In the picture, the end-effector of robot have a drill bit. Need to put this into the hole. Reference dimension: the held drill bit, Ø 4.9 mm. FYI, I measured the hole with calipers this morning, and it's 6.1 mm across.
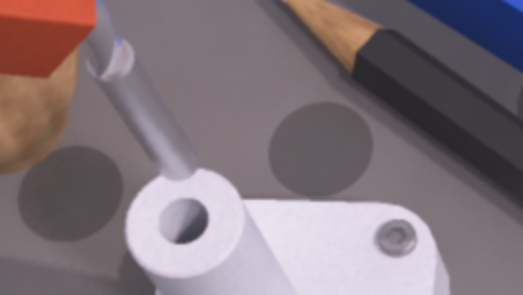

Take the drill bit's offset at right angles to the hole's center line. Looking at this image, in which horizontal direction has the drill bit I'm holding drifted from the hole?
To the right.
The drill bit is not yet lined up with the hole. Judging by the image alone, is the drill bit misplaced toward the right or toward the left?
Toward the right
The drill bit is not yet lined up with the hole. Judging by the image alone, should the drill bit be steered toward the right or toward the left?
Toward the left
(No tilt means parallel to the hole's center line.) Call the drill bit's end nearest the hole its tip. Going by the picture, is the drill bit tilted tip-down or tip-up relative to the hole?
tip-up
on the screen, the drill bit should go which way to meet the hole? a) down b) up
a
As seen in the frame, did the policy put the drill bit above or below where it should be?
Above
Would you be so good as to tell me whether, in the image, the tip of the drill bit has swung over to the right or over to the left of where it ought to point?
It has swung 2° over to the left.
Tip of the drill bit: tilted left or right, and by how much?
Left by 2°
